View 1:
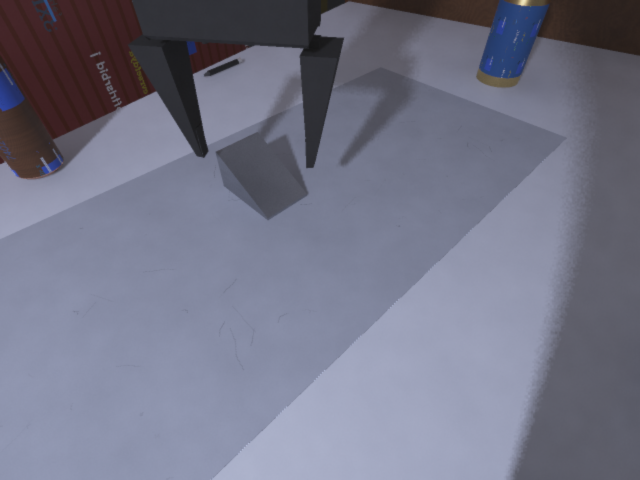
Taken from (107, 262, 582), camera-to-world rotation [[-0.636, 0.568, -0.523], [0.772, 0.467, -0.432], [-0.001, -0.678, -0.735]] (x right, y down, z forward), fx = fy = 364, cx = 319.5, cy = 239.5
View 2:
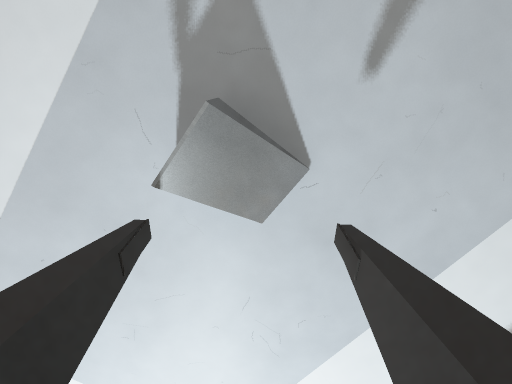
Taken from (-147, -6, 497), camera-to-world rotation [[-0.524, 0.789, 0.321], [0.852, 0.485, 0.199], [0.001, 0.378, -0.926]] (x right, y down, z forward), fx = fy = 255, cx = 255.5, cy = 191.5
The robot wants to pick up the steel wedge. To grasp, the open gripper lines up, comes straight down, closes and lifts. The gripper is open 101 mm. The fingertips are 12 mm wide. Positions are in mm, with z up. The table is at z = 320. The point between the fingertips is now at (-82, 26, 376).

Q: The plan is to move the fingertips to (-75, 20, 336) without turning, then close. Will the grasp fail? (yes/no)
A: yes

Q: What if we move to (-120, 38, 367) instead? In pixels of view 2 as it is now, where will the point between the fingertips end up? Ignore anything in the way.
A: (300, 180)

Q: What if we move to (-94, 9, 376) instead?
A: (228, 199)

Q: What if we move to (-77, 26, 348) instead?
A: (241, 213)

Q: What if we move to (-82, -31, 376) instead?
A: (146, 179)
